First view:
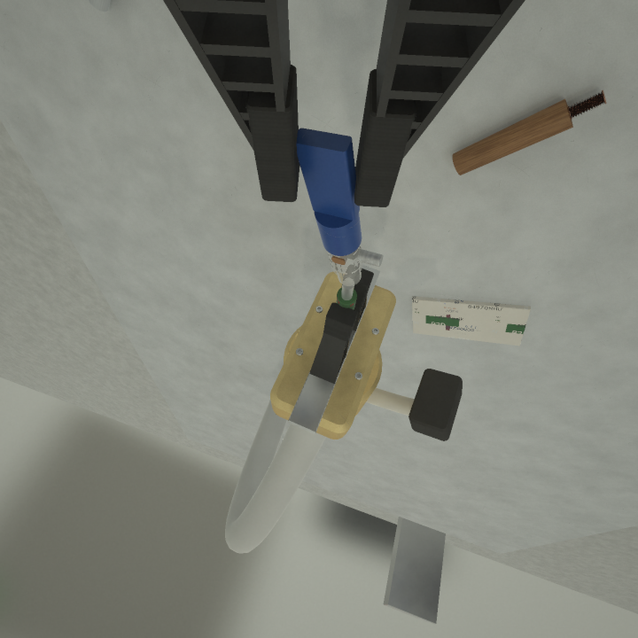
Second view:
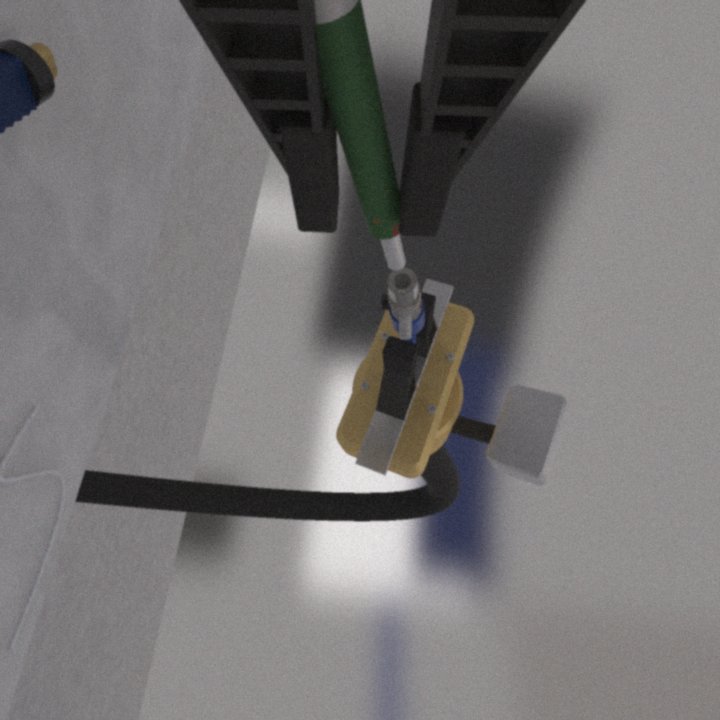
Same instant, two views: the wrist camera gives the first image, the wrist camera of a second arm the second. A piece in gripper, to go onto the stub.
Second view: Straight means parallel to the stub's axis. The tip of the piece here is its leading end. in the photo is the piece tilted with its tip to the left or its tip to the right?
right

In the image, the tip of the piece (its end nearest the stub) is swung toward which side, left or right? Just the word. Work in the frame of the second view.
right

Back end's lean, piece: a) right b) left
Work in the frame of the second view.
b

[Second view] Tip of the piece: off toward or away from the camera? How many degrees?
Toward, 11°
